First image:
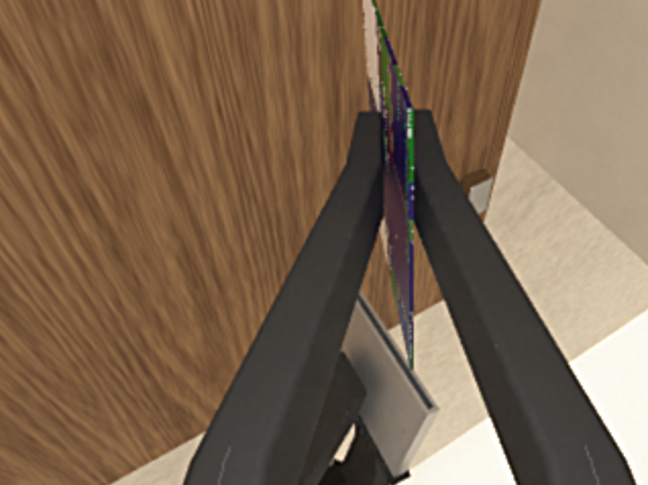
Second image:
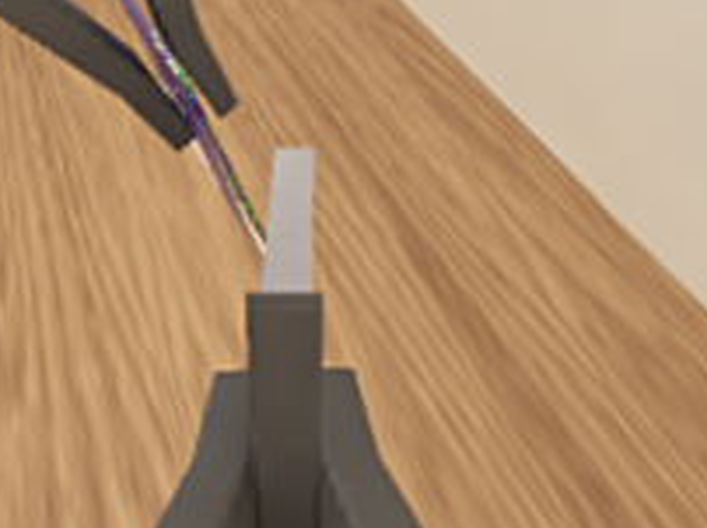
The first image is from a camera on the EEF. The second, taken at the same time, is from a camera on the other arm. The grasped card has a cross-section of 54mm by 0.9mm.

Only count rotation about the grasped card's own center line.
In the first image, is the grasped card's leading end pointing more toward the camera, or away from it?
away
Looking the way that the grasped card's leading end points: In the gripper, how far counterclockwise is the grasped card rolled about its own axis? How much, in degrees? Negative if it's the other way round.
10
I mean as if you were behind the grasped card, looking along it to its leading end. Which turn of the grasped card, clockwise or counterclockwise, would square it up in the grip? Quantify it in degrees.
10 degrees clockwise
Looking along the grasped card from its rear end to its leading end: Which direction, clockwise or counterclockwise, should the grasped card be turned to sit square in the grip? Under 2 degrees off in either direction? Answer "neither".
clockwise
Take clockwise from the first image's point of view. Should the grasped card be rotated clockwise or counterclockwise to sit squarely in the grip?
clockwise
